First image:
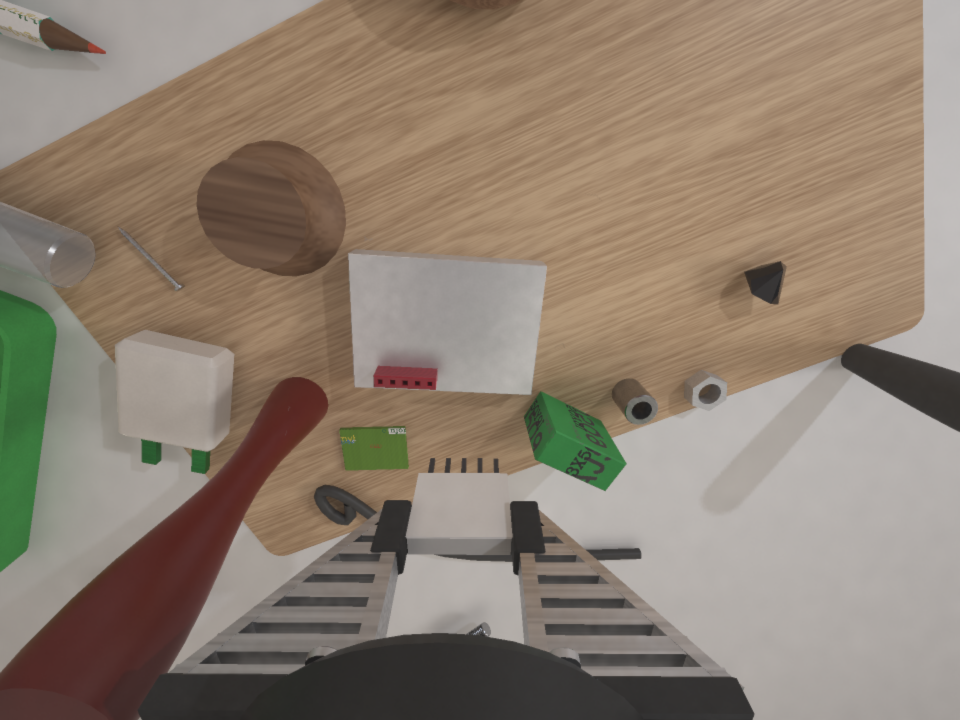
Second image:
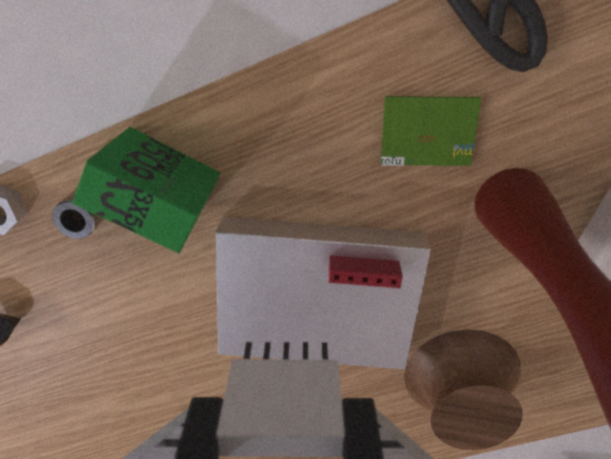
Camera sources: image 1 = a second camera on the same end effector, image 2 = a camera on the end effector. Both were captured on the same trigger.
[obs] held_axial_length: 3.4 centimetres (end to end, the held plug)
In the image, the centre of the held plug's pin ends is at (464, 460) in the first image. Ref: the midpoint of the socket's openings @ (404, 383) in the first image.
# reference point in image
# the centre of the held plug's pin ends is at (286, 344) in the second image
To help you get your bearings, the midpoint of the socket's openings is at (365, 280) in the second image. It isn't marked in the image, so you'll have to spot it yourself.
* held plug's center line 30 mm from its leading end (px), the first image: (460, 533)
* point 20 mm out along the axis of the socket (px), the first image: (397, 406)
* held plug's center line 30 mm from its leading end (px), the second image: (281, 431)
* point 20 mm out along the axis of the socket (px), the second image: (369, 314)
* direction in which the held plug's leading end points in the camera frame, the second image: [0.00, -0.42, 0.91]
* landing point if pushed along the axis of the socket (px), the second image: (296, 260)
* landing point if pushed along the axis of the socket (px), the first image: (464, 398)
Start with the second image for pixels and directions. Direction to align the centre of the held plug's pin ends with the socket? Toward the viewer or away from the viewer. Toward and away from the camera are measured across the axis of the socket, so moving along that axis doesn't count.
away
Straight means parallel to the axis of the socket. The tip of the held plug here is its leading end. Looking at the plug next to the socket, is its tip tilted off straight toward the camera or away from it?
Its tip is tilted off away from the camera.
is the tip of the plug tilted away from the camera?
yes
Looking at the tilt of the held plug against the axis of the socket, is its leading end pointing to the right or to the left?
left
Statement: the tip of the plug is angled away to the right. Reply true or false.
false
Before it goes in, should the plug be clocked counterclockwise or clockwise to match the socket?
clockwise
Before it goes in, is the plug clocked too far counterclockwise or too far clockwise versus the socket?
counterclockwise
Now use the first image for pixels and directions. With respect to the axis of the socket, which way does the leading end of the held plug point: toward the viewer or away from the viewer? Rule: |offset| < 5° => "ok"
ok
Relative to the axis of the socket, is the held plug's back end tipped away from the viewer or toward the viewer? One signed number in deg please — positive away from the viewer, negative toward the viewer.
3
